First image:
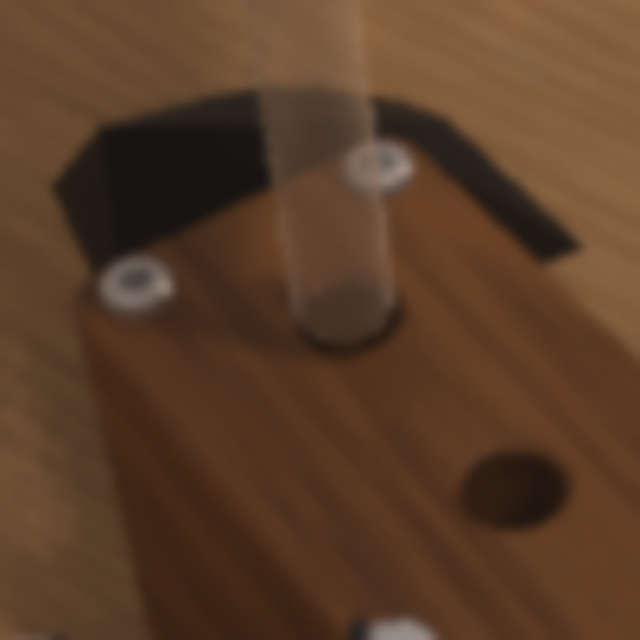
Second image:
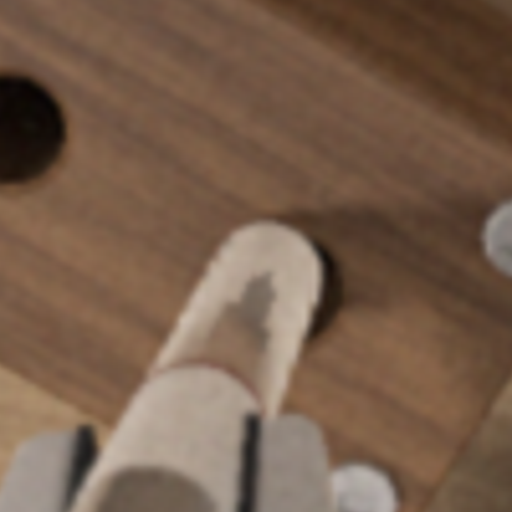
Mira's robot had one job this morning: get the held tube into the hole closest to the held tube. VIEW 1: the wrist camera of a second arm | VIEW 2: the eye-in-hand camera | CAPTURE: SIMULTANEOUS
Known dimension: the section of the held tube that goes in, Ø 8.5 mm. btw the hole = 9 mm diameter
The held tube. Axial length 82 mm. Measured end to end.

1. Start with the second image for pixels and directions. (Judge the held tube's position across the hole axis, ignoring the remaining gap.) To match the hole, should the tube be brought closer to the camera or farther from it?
Farther
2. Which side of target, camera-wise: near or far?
Near.
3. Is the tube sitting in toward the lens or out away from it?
in
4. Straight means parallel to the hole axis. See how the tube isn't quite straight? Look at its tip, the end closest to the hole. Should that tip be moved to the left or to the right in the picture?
Left
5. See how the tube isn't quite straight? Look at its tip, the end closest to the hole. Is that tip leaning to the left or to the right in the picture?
Right
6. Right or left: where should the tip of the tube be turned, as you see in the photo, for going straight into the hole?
left
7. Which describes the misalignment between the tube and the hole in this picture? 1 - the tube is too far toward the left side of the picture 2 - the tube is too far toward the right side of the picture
1
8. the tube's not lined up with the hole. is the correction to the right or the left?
to the right
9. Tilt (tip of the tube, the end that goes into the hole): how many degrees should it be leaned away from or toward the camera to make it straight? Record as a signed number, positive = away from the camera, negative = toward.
-4°
